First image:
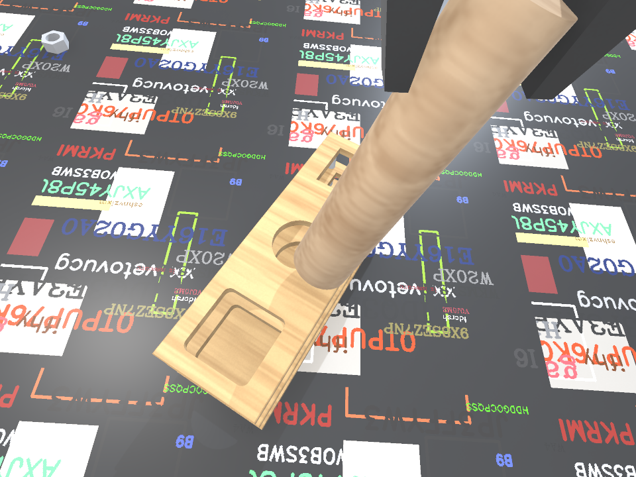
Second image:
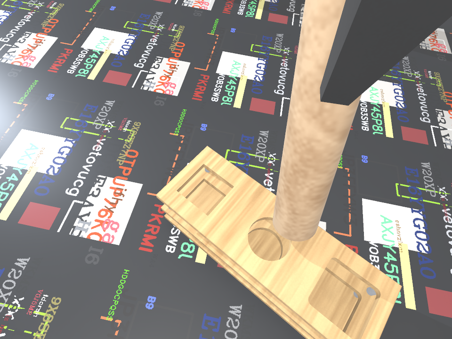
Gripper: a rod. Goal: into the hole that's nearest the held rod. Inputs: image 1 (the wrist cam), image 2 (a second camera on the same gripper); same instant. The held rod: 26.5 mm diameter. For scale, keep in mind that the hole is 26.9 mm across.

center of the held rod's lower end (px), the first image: (321, 263)
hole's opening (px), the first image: (299, 243)
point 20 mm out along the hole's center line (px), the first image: (300, 222)
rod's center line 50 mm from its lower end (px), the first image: (373, 192)
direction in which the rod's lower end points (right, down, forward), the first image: [-0.37, 0.56, 0.74]
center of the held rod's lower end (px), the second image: (294, 222)
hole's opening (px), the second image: (269, 238)
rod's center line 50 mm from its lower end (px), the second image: (309, 159)
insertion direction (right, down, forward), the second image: [-0.06, 0.49, 0.87]
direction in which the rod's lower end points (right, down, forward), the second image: [0.02, 0.75, 0.66]
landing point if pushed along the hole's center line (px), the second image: (291, 226)
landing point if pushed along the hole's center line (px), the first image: (320, 269)
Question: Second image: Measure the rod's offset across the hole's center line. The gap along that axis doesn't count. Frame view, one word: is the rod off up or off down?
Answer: up
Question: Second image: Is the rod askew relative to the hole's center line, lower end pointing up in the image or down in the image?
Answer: down
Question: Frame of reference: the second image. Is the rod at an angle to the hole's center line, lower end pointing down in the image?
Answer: yes
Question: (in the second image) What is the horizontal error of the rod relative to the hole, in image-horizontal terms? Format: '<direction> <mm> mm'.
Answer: right 14.6 mm
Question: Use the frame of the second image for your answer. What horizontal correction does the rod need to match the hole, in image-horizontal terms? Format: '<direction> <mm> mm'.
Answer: left 14.6 mm
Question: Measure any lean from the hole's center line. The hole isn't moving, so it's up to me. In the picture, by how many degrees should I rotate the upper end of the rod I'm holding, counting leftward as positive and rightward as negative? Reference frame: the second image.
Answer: -4°
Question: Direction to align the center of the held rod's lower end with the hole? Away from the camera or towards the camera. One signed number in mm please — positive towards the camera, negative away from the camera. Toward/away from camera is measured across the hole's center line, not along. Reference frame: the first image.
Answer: -12.5
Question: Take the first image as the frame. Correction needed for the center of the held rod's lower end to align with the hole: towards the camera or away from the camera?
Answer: away
